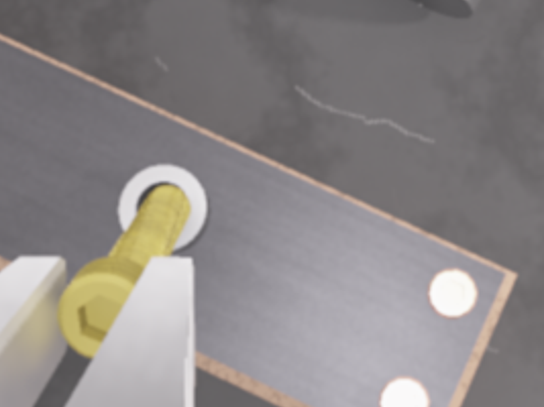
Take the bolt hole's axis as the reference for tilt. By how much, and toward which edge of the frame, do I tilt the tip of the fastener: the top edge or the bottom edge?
25.5° toward the bottom edge

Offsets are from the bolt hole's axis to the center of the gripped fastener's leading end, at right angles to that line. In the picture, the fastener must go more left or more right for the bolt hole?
More left

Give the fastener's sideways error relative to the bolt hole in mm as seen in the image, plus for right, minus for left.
+1 mm
